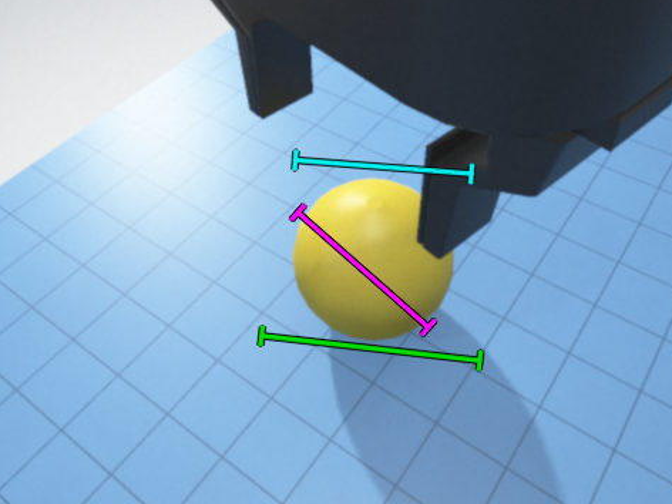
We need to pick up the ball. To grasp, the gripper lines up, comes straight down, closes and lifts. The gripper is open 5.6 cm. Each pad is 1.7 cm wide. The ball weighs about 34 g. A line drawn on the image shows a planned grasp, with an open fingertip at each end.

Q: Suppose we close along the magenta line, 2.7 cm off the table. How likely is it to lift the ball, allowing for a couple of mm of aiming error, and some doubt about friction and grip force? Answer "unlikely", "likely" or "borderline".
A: likely
